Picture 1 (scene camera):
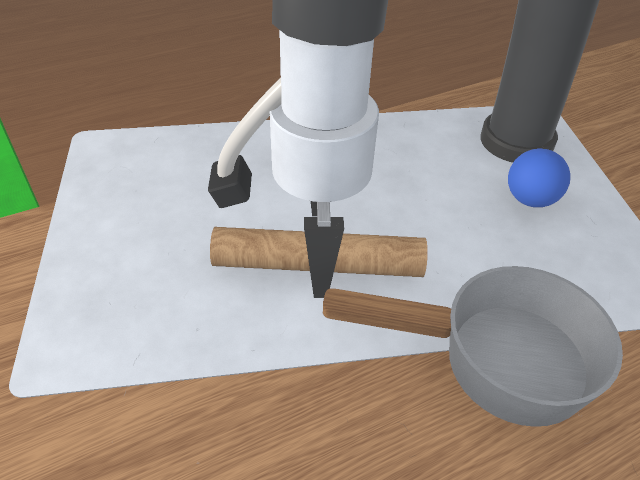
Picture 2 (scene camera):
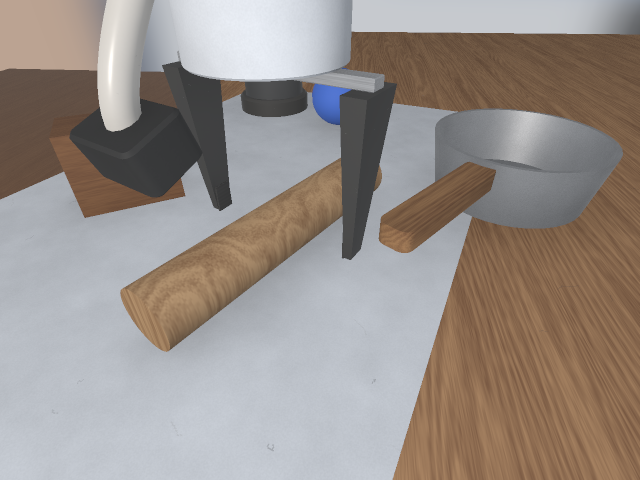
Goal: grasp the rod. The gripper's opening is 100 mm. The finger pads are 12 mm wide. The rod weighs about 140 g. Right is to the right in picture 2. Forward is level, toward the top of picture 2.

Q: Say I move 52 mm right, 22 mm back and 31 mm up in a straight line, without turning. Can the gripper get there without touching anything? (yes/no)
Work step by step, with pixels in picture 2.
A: Path of the gripper's tip: (281, 228) to (364, 205)
Height above the table: 18 mm to 49 mm
After 10 mm, a finger hits the pan at (381, 216).
Answer: no
